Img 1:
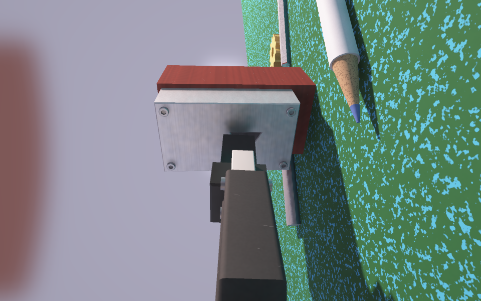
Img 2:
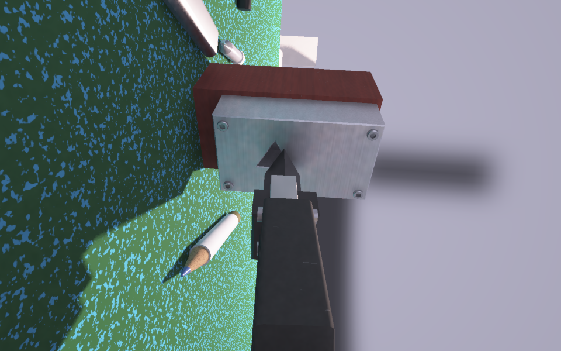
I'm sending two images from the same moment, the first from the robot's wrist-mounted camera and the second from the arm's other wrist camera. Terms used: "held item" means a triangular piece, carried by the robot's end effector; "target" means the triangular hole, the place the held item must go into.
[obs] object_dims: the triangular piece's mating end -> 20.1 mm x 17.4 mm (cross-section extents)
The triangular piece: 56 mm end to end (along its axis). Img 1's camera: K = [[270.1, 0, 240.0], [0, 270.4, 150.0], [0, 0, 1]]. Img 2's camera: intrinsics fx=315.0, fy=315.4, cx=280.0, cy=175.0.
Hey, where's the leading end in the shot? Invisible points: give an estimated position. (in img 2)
[282, 165]

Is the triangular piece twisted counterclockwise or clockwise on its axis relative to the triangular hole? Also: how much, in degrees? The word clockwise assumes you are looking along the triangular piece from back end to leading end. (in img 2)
clockwise, 1°

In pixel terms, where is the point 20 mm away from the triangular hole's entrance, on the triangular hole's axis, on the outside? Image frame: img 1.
[248, 157]

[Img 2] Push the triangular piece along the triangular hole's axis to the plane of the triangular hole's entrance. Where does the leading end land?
[283, 161]

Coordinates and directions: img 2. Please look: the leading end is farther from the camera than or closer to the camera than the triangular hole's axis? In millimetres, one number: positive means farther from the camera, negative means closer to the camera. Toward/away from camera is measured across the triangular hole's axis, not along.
0.9

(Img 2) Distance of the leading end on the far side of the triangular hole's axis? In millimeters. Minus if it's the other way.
0.9

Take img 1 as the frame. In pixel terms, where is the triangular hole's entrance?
[245, 140]

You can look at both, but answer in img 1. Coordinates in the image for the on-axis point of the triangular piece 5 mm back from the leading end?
[238, 146]

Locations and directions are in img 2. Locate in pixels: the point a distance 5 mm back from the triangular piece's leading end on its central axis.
[282, 170]

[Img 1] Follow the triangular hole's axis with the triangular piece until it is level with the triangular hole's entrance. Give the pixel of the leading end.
[238, 138]

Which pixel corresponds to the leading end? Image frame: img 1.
[238, 141]

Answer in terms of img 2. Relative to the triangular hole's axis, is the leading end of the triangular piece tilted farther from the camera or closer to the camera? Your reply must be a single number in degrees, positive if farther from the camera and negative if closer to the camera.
3

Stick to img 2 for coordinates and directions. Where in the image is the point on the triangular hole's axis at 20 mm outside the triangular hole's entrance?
[271, 181]

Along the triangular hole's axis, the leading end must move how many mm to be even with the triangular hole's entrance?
3.7 mm

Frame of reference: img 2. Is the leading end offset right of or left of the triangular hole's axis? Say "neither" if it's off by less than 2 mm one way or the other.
right

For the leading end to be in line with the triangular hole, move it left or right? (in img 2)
left

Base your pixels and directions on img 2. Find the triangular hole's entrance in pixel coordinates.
[274, 159]

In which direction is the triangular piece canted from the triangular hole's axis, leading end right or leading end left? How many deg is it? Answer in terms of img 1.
right, 4°
